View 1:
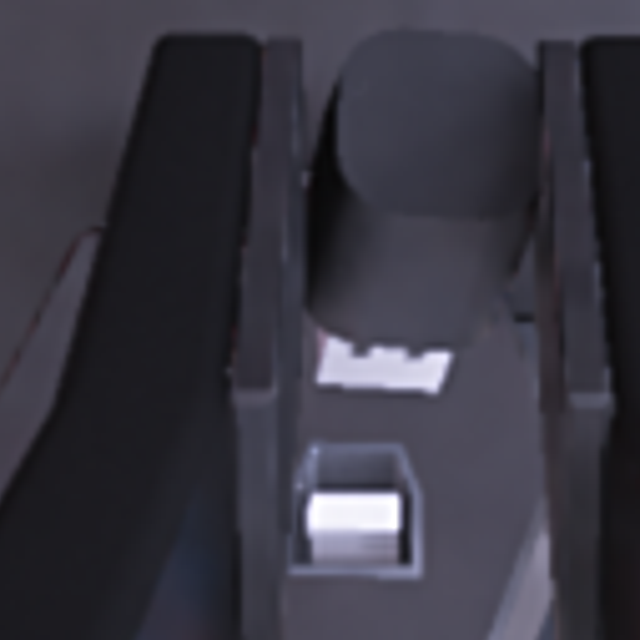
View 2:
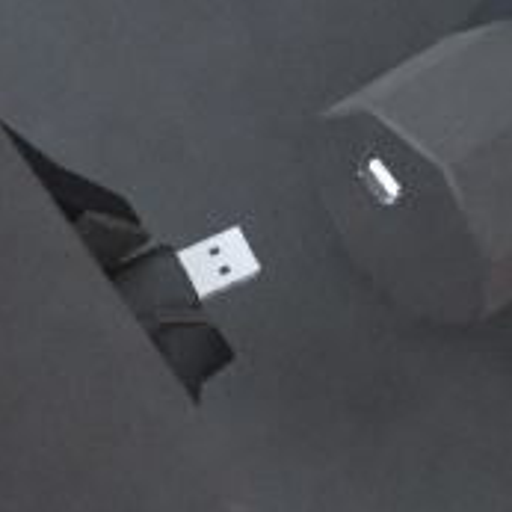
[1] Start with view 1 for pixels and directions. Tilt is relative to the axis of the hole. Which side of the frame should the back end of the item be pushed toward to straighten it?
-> Left
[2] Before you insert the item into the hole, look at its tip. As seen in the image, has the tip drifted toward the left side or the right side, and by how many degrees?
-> The left side, 7.8 degrees
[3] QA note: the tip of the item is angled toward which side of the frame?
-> Left
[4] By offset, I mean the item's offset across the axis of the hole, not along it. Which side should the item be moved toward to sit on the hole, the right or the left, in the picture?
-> left
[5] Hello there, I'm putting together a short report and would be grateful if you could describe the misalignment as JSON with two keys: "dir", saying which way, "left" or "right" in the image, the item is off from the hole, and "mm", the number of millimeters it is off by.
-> {"dir": "right", "mm": 2.1}
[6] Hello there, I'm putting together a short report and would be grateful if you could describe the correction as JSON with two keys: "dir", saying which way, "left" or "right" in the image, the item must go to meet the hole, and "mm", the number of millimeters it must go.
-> {"dir": "left", "mm": 2.1}
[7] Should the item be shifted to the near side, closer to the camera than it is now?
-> Yes
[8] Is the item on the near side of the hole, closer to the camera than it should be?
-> No
